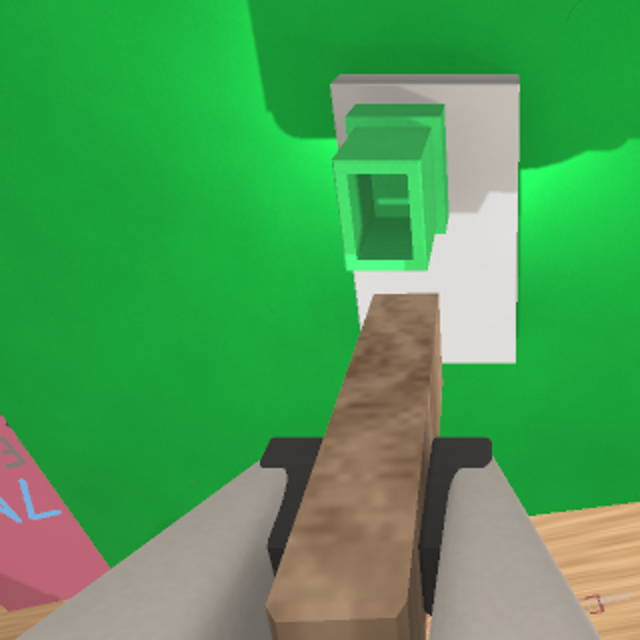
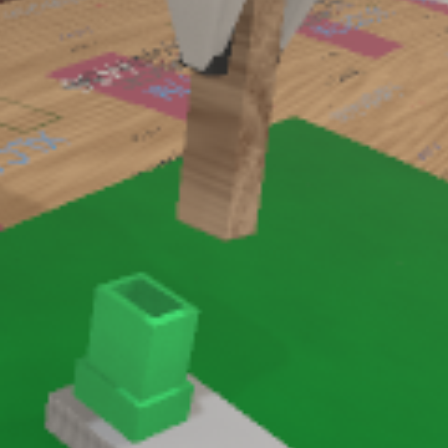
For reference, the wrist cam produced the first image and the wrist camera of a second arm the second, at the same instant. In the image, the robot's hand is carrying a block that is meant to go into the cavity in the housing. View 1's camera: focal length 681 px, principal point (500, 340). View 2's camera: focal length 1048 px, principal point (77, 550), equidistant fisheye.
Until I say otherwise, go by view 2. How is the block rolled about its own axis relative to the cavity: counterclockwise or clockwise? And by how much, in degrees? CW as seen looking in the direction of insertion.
0.0 degrees
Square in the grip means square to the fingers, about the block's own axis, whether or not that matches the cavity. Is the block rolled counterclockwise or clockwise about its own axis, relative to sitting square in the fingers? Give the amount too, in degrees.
Counterclockwise, 0.2 degrees
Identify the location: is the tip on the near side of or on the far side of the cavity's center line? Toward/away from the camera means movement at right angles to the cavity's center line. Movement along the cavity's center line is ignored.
Near side
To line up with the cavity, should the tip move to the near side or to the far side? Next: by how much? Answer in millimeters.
Far side, 2.3 mm
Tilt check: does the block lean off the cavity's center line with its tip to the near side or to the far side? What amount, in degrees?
Near side, 6.5 degrees
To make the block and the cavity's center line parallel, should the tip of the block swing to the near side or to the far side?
Far side
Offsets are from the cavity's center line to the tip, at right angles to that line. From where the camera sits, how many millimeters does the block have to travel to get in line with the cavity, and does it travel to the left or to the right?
13.9 mm, to the left
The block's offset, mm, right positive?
13.9 mm
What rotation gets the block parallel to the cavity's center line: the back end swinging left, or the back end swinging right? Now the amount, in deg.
Right, 3.4 degrees
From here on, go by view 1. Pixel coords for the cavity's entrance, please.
(381, 218)
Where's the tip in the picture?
(409, 338)
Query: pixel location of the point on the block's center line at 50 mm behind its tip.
(373, 536)
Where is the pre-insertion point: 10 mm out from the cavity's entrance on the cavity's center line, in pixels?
(373, 239)
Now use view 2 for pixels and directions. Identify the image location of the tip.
(215, 228)
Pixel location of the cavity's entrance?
(147, 297)
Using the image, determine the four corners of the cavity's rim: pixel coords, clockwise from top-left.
(109, 287), (141, 277), (185, 307), (154, 318)
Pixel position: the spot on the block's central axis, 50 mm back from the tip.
(238, 31)
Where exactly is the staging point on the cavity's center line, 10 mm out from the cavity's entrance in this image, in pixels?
(152, 264)
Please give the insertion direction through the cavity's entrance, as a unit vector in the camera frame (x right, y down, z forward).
[-0.10, 0.71, 0.70]
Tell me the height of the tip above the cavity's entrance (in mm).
24.6 mm
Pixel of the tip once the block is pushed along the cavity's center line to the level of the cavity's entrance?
(199, 311)
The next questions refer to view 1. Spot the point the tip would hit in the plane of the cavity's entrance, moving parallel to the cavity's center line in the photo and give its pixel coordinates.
(423, 274)
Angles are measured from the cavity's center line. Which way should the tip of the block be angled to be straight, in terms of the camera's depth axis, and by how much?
Toward the camera, 7.3°
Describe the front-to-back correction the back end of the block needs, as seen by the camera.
Leaning away from the camera
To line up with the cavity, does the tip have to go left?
Yes
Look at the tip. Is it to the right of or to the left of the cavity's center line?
Right
